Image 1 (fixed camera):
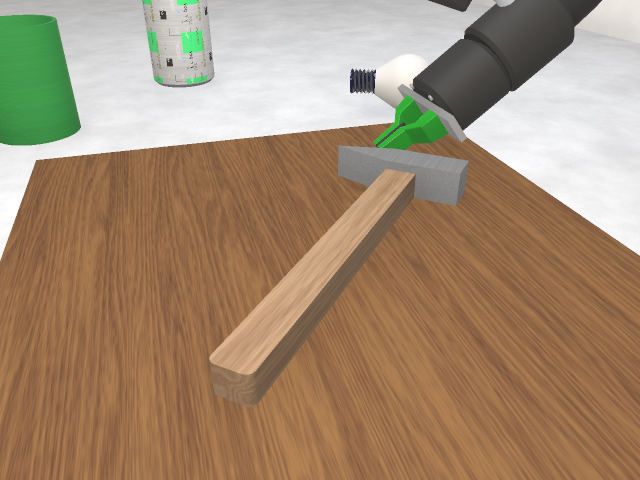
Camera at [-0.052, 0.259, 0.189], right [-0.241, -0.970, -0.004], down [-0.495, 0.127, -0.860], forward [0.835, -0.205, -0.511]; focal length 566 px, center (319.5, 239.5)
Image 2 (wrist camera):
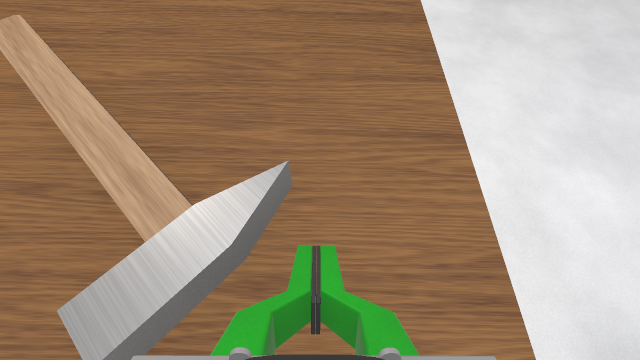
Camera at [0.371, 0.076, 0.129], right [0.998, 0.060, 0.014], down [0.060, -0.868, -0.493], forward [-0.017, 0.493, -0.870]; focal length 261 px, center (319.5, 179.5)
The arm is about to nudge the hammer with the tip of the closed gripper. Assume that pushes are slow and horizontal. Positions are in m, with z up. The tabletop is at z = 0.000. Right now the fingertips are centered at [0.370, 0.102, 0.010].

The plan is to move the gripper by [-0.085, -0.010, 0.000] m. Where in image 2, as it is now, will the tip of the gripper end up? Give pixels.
[119, 271]

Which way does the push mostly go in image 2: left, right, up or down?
left

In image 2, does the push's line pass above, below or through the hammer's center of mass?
Below it

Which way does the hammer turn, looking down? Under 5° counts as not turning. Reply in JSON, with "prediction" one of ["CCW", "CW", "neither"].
{"prediction": "CW"}

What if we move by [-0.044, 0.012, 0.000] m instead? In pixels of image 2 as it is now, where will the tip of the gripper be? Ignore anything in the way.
[225, 227]

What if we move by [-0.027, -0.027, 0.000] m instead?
[243, 325]

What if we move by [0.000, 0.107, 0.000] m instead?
[327, 92]

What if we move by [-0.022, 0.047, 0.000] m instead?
[281, 168]
